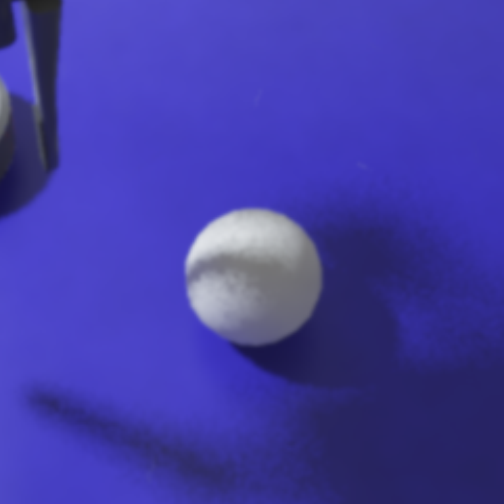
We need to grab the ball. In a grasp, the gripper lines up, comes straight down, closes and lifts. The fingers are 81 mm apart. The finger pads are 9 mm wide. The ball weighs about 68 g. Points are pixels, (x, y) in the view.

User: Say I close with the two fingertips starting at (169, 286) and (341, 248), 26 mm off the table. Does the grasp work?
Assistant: Yes.
